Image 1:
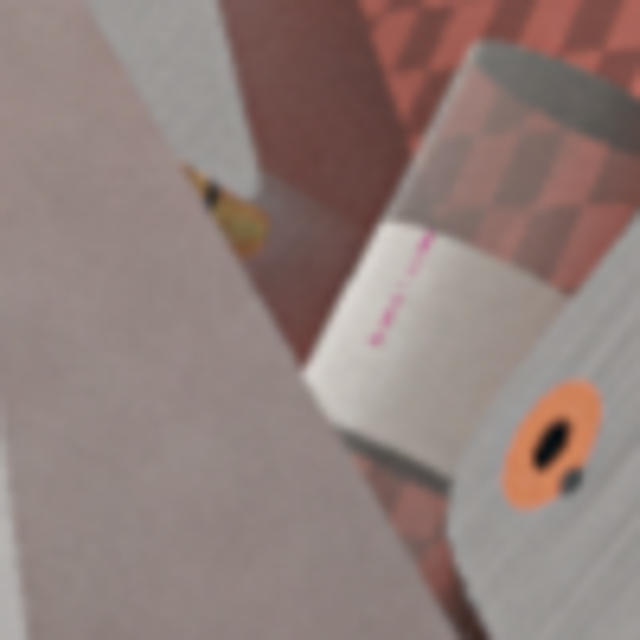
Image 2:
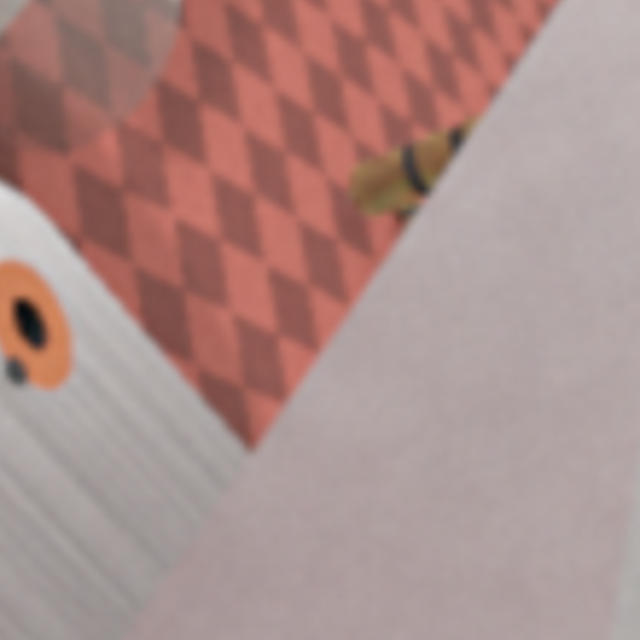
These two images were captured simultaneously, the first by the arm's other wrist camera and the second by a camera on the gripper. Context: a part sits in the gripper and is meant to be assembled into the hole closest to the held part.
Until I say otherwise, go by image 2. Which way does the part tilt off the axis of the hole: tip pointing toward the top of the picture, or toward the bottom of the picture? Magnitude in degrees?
up, 0.8 deg

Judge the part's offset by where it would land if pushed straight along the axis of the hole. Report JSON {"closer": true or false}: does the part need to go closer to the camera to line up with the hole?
{"closer": true}

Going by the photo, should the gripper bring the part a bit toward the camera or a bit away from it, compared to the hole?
A bit toward the camera, 1.9 mm.

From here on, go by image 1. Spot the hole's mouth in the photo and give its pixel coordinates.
(551, 444)

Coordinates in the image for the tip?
(256, 239)

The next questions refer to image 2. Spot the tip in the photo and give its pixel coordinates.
(359, 194)

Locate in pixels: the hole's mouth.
(29, 323)

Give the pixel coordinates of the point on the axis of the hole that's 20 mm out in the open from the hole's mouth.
(276, 223)

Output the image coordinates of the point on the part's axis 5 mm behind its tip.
(426, 167)

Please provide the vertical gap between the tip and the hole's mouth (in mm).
25.2 mm

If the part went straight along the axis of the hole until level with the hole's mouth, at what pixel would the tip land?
(46, 323)

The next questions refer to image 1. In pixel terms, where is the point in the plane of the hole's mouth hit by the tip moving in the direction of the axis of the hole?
(558, 417)

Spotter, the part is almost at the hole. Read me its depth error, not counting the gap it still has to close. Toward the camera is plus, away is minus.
-1.0 mm

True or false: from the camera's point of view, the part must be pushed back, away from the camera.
False
